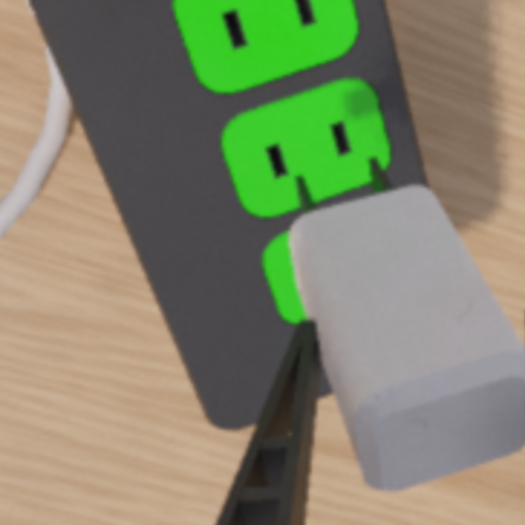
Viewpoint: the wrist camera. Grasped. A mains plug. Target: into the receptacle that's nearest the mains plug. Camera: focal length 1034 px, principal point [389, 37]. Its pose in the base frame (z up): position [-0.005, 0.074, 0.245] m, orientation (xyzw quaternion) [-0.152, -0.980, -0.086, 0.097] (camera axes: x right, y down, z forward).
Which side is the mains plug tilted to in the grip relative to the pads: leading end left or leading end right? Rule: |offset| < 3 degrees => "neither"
Left
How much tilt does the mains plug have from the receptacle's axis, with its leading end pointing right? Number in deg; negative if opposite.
0.0
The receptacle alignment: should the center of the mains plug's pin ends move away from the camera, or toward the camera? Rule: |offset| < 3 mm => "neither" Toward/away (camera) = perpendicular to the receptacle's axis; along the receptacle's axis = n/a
Away
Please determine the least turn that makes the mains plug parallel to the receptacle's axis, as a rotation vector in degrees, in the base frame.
[0, 0, 0]
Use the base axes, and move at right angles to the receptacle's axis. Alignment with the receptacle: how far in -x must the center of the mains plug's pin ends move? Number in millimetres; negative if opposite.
-1.7
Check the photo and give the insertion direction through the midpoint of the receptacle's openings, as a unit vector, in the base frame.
[0.00, -0.30, -0.95]
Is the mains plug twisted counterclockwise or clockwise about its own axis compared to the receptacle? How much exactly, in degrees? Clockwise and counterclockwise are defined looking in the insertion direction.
Clockwise, 6.5 degrees
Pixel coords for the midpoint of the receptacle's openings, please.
[309, 149]
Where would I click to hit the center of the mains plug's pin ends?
[337, 180]
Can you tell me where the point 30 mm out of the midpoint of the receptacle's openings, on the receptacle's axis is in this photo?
[350, 243]
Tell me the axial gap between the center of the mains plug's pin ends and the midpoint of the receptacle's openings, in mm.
20.6 mm
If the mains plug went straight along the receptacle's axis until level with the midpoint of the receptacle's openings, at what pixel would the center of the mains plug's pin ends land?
[309, 120]
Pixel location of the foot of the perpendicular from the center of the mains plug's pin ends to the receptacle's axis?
[336, 211]
